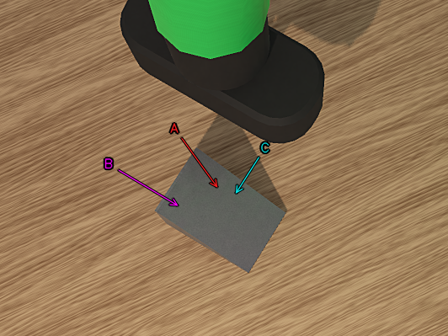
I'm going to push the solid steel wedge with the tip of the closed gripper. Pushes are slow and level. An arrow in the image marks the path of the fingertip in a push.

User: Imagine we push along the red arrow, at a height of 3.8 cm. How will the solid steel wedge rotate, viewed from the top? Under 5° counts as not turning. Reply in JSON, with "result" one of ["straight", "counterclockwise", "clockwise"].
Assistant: {"result": "clockwise"}

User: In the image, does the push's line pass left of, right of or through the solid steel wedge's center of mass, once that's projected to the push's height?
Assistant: Right of it

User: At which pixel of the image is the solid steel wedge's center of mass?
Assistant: (212, 207)

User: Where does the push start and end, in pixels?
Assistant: From (181, 138) to (216, 186)
